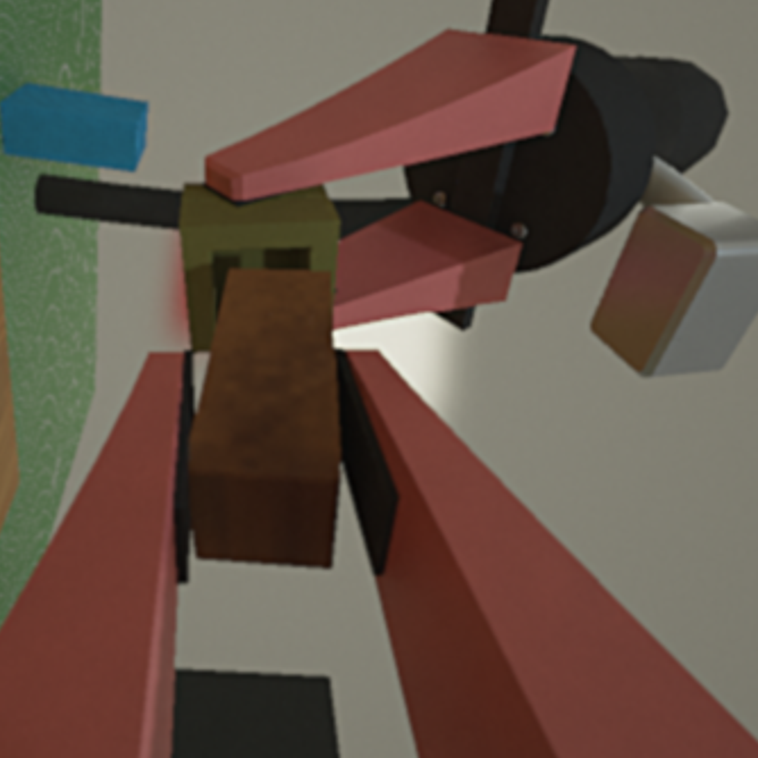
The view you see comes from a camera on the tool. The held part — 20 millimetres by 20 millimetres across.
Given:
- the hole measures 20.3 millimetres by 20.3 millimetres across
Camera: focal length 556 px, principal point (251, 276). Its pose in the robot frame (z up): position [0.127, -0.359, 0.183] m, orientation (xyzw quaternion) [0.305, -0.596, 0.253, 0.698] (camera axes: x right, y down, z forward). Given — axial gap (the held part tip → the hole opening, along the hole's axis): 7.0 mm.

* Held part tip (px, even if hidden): (279, 309)
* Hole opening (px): (260, 291)
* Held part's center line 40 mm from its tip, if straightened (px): (309, 465)
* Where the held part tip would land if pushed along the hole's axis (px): (276, 291)

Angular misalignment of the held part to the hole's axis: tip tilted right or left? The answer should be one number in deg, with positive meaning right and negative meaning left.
+9

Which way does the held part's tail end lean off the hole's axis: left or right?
Left

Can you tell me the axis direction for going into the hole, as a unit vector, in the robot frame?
[-0.21, -0.98, -0.04]

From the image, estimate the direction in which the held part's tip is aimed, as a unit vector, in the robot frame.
[-0.16, -0.98, 0.11]

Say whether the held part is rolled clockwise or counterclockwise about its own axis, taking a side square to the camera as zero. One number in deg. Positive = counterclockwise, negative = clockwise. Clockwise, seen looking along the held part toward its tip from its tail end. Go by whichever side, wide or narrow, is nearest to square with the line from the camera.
+4

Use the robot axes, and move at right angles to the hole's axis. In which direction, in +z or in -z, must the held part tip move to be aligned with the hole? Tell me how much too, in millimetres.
-z, 3.4 mm

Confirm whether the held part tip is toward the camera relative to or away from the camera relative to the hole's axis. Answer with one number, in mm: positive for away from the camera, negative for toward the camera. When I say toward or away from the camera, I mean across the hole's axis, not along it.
+0.6

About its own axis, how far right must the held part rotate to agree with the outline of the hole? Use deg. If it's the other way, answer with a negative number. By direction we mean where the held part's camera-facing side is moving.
+1

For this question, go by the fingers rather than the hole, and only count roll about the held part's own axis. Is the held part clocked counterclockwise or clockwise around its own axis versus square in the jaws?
Counterclockwise
